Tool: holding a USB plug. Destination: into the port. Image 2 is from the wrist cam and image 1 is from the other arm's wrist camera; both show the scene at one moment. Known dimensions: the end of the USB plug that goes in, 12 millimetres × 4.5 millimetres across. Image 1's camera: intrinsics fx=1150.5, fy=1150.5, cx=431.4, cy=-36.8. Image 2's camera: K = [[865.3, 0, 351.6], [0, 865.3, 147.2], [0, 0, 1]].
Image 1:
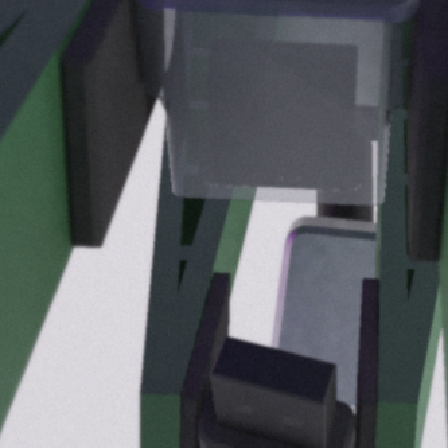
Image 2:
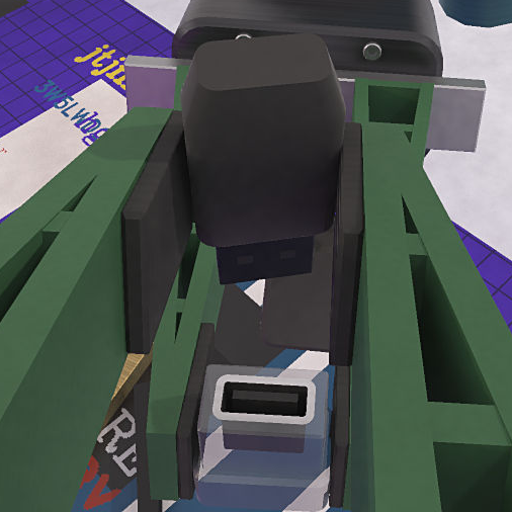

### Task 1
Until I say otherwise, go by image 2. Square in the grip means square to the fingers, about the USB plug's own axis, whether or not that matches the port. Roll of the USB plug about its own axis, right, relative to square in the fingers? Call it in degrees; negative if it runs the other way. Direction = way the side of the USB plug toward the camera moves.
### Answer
13

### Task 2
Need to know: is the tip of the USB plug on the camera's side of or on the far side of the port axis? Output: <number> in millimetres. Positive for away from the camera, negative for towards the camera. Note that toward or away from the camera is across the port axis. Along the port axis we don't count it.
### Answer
6.1

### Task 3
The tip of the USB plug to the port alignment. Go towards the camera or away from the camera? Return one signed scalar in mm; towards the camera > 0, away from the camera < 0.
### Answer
6.1

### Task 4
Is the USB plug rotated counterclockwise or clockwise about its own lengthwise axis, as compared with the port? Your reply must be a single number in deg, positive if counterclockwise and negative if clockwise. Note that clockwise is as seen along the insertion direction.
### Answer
13

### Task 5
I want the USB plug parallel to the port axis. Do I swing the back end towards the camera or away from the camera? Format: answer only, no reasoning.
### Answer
Away

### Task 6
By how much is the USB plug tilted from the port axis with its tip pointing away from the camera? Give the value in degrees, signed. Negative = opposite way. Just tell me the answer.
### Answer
6

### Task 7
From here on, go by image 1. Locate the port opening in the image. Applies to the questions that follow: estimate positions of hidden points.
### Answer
[284, 157]

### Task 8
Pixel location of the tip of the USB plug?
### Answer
[273, 368]

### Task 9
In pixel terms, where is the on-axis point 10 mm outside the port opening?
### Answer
[284, 227]

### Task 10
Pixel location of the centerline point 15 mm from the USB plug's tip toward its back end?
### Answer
[277, 432]

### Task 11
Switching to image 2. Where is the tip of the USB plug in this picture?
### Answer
[264, 264]

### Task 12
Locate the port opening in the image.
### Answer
[264, 399]

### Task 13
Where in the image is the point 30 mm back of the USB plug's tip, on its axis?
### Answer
[263, 116]

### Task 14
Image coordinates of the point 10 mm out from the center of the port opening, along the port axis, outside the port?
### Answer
[264, 364]

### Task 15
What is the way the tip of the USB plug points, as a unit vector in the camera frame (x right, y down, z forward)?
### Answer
[-0.08, 0.62, 0.78]

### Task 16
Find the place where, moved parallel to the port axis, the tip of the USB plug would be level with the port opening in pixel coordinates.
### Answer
[265, 361]

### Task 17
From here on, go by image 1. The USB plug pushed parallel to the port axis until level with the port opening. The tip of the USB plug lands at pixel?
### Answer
[271, 210]
